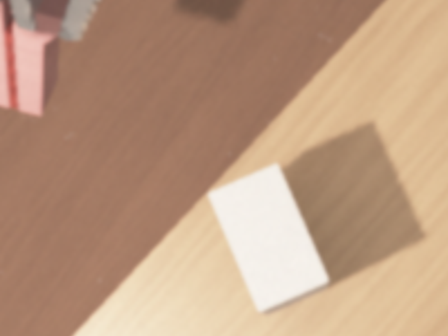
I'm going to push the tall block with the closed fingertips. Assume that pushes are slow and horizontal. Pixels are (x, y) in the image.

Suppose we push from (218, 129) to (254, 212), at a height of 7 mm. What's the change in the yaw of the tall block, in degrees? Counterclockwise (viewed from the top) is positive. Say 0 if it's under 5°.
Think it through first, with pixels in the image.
In the image, it goes mostly down.
The center of mass is at (272, 245). Projected to the push's height, it's at (275, 251).
The push's line passes through the center of mass.
Pushing down, through the center of mass, slides it with almost no turn.
Answer: 0
